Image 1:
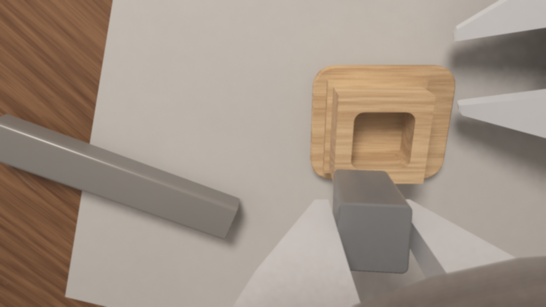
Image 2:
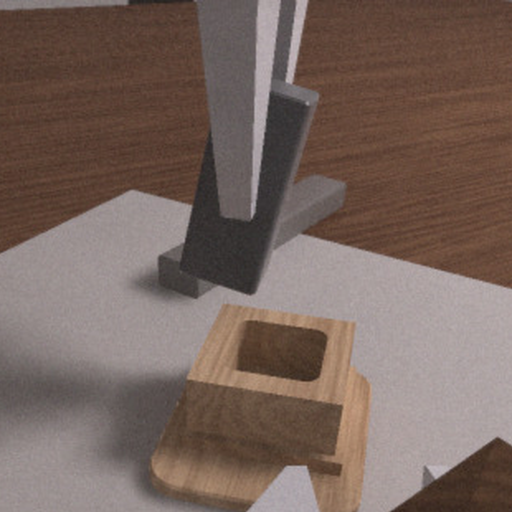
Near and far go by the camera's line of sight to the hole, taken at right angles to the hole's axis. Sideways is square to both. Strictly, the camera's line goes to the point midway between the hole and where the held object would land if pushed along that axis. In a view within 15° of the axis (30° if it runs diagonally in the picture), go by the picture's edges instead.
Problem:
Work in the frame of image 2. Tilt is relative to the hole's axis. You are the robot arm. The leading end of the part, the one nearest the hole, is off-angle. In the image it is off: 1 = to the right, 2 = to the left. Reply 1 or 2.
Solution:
2
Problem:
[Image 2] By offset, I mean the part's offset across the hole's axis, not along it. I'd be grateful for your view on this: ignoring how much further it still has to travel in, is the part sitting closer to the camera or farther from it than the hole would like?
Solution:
farther
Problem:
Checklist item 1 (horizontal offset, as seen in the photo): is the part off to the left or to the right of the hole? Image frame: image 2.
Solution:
Left
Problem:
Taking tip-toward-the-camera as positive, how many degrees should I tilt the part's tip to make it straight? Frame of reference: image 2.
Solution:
-4.5 degrees
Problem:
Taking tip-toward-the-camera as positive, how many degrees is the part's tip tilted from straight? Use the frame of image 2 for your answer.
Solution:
4.5 degrees
